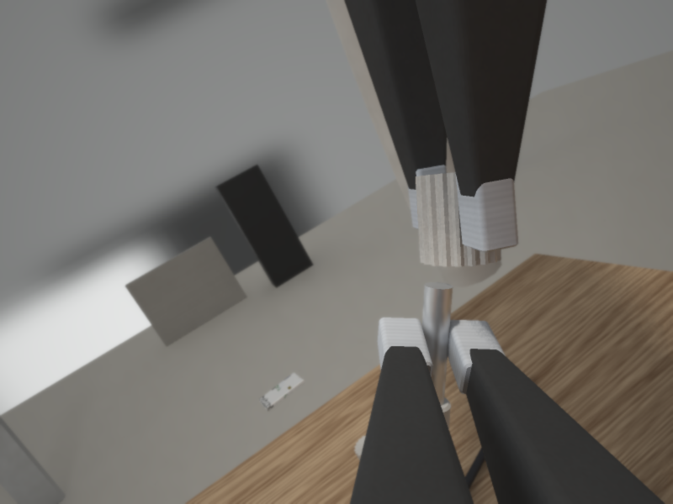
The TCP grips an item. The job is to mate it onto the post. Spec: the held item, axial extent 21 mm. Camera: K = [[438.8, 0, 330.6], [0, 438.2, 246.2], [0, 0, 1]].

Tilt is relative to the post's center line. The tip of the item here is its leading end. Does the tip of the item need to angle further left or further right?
Further left
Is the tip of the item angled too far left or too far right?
Too far right
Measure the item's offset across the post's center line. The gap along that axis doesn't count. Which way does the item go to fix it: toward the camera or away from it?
Toward the camera, 9 mm.
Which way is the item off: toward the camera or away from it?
Away from the camera, 9 mm.
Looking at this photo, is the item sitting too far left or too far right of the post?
It's sitting too far right.
